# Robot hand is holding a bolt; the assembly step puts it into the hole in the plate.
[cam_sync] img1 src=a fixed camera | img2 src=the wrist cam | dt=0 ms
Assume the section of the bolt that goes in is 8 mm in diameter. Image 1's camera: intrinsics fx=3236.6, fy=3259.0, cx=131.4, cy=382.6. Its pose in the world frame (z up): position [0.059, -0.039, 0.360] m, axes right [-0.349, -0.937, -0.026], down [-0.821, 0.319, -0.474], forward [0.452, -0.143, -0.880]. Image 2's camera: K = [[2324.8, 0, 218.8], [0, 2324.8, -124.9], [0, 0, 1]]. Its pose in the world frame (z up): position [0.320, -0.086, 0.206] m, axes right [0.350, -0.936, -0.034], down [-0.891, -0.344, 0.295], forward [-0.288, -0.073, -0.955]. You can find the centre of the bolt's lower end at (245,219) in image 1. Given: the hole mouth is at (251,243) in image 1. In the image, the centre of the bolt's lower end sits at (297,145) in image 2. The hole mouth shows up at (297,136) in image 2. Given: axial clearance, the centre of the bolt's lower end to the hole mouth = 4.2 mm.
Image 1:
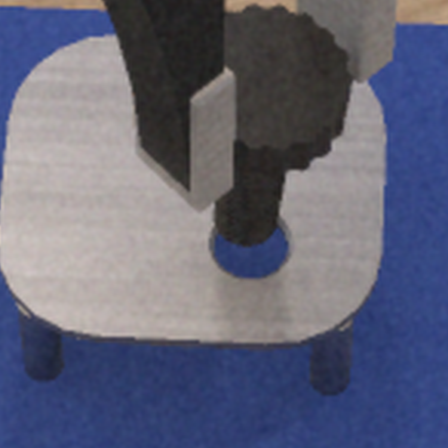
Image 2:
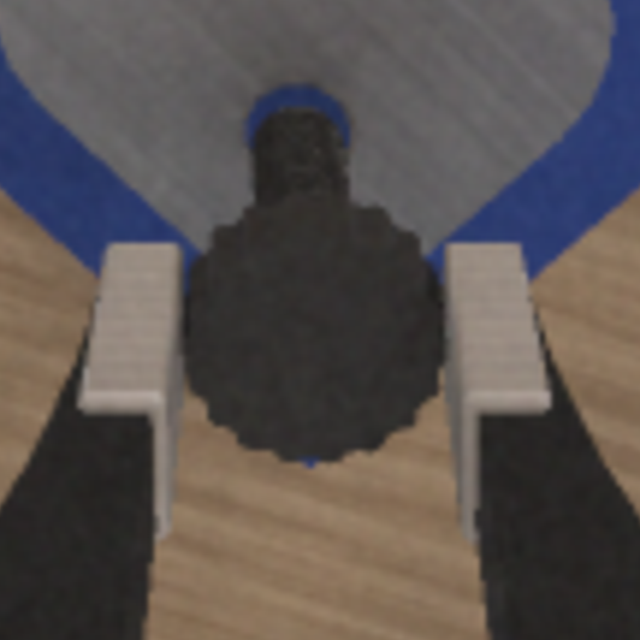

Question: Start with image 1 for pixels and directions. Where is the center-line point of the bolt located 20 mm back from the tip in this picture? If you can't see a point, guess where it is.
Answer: (258,131)
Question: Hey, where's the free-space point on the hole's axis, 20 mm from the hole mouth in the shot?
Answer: (252,154)
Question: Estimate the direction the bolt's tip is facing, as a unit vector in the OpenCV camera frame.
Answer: [-0.04, 0.46, 0.89]
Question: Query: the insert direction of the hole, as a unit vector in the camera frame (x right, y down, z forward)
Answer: [0.03, 0.47, 0.88]
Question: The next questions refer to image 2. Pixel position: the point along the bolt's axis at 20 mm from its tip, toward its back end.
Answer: (308,267)
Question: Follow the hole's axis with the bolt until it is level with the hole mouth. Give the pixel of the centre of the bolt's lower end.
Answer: (297,125)
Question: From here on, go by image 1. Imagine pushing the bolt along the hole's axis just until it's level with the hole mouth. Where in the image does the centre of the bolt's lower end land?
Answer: (245,237)
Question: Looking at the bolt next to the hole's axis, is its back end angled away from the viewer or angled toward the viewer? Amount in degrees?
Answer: 1° toward
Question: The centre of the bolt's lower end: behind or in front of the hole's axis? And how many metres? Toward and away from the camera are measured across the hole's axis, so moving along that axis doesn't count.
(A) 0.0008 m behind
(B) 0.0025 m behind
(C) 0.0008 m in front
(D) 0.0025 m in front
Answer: A
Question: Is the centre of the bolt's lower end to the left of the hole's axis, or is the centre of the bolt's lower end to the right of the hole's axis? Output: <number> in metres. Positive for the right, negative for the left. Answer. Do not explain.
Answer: -0.0007
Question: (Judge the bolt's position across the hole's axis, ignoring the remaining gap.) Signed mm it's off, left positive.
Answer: 0.7 mm
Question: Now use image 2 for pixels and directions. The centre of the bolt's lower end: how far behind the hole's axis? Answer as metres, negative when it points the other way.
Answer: -0.0011
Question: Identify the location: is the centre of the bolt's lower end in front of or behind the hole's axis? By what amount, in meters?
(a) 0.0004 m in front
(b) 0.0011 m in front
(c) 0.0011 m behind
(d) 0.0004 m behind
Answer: b
